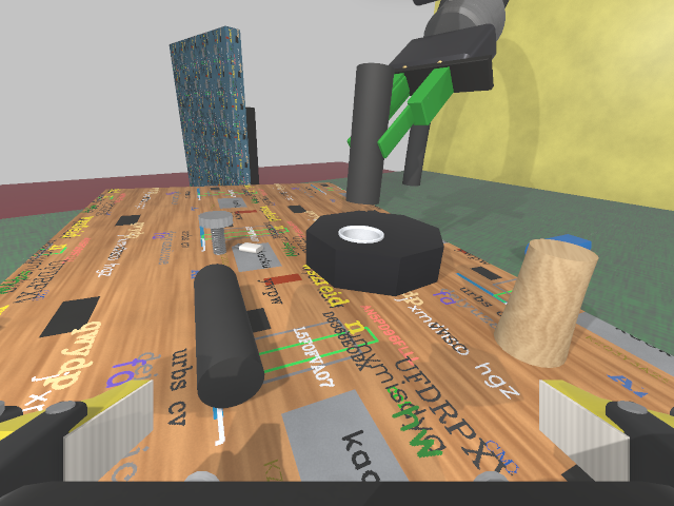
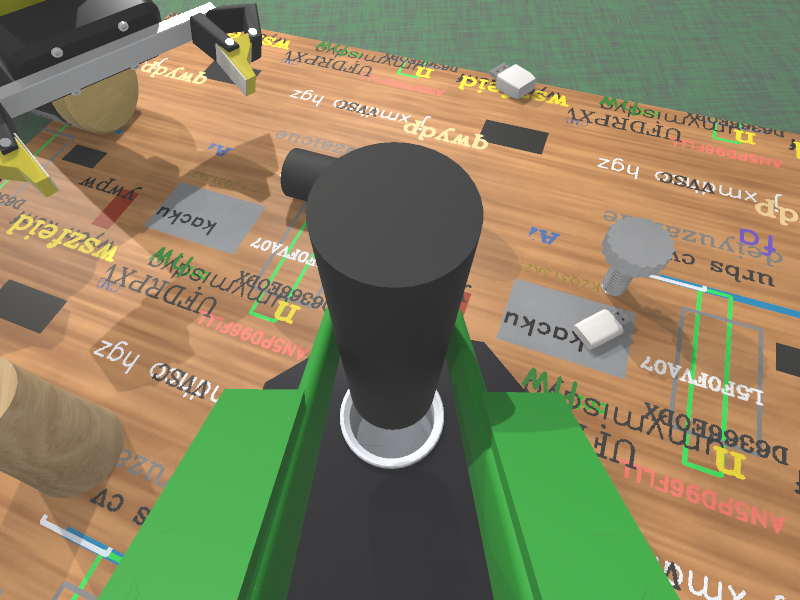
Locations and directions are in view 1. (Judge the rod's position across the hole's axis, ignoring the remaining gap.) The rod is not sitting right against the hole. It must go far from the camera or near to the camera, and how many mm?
Near to the camera, by 0.9 mm.
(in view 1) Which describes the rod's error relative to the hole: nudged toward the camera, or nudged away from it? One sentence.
It's nudged away from the camera.
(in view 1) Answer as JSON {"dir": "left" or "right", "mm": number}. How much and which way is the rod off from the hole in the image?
{"dir": "left", "mm": 1.1}
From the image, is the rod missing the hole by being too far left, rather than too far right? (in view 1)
Yes
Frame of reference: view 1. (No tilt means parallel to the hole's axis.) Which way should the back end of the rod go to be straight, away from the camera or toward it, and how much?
Toward the camera, 5.6 degrees.
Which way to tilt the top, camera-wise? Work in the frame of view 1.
Toward the camera.
